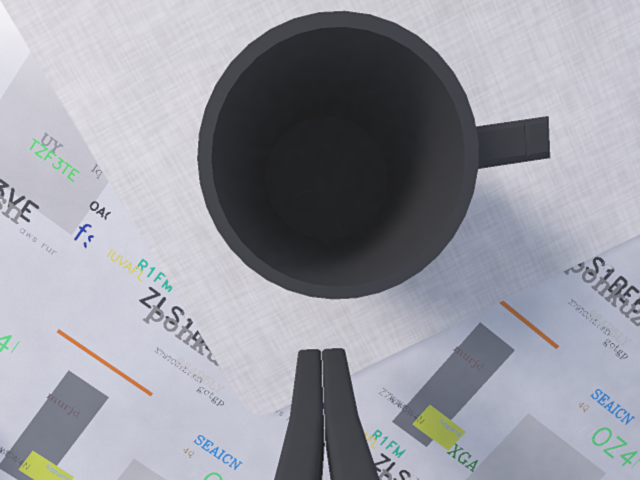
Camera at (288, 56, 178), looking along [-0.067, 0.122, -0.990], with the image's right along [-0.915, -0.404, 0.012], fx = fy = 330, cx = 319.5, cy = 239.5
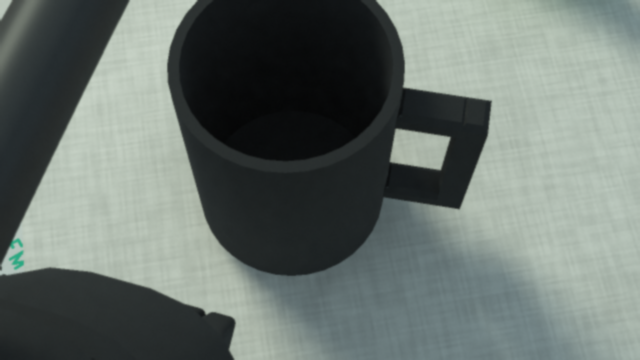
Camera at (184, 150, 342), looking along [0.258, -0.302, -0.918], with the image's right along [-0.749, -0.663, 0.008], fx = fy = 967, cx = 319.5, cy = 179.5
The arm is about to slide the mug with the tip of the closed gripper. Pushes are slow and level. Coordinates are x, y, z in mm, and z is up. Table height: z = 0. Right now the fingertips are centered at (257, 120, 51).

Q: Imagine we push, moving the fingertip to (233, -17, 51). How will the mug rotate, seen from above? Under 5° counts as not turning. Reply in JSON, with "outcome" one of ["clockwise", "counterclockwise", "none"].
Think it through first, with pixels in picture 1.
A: The push goes from (322, 366) to (533, 69).
In picture 1, it goes mostly up.
The center of mass is at (345, 173).
The push's line passes right of the center of mass.
Pushing up, right of the center of mass, turns it counterclockwise.
Answer: {"outcome": "counterclockwise"}
